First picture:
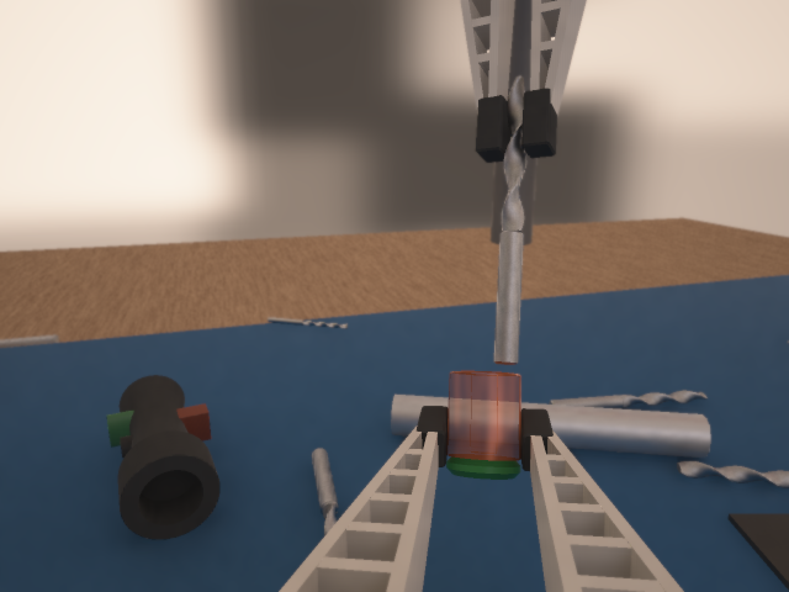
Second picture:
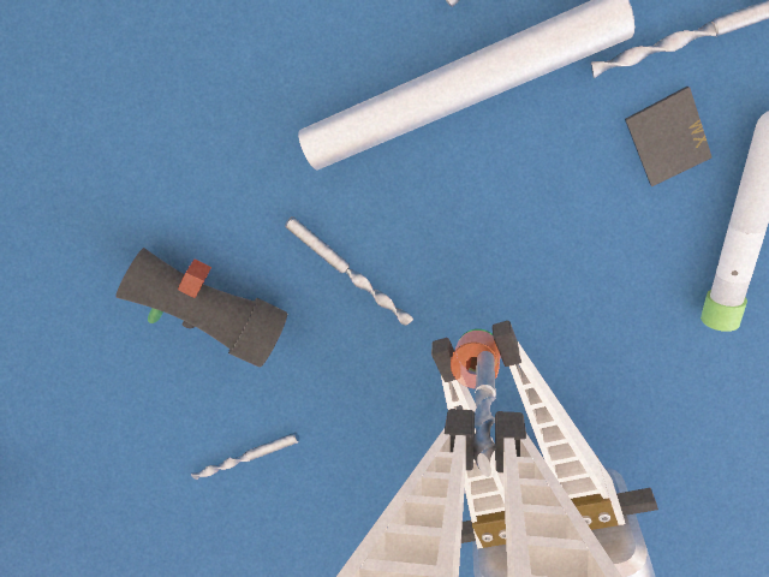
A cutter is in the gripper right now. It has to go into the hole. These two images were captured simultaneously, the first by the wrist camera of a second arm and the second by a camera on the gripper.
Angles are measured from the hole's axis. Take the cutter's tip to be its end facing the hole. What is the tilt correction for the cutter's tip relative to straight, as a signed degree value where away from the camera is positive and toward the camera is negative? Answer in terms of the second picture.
+2°

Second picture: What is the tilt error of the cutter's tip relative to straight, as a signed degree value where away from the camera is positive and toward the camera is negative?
-2°

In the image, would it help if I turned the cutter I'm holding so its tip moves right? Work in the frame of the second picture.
Yes

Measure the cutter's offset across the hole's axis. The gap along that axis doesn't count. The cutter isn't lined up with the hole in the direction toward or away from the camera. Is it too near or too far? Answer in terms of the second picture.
Too near

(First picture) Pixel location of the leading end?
(505, 364)

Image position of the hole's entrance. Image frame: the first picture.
(484, 373)

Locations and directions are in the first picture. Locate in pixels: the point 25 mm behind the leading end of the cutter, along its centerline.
(510, 266)

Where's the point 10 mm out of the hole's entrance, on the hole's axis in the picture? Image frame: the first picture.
(485, 333)

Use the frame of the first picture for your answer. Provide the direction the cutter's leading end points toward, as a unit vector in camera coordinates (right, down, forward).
[-0.07, 0.99, -0.14]

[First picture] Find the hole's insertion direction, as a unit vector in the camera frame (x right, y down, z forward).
[-0.05, 0.98, -0.20]

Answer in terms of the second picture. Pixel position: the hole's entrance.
(474, 365)

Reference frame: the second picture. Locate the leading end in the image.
(485, 358)

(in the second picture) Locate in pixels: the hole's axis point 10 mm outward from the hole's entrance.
(472, 374)

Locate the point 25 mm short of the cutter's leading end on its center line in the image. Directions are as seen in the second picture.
(485, 384)

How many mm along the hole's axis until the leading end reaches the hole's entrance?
2.6 mm

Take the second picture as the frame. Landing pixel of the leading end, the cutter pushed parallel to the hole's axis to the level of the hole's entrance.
(486, 356)

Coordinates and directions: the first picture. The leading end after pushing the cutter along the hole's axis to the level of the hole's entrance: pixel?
(505, 375)

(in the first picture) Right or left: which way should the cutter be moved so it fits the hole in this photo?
left

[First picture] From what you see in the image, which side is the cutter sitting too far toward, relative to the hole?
The right
